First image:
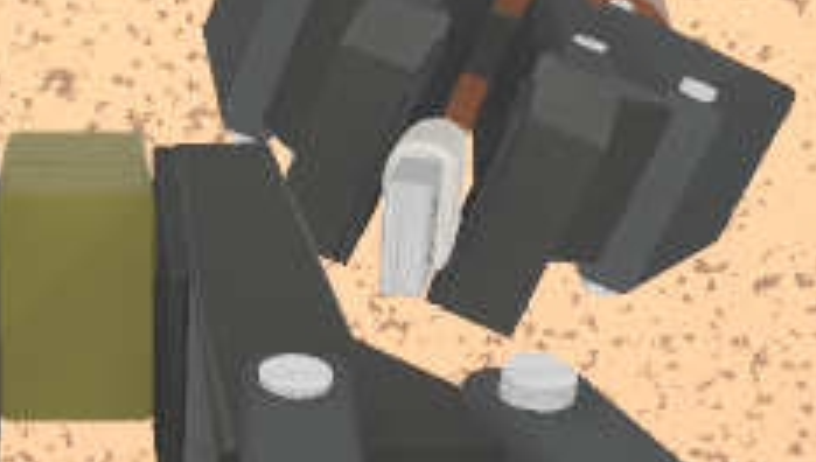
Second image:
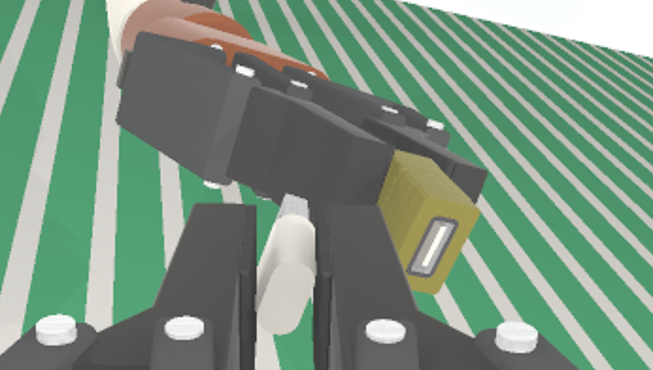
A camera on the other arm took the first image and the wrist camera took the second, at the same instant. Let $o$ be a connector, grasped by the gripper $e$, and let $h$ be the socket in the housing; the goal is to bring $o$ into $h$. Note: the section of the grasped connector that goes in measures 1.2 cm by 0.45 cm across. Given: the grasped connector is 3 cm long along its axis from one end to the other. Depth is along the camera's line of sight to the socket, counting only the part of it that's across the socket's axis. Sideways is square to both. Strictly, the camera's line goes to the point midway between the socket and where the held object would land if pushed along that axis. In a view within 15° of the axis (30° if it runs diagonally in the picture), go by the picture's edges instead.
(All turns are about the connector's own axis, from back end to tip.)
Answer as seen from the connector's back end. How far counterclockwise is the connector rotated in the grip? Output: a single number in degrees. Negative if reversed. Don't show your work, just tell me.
-18
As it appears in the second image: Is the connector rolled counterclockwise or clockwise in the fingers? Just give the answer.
clockwise
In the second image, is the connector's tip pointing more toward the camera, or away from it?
away
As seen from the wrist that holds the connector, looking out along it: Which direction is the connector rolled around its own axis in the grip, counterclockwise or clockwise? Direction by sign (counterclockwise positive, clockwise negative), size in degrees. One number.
-18
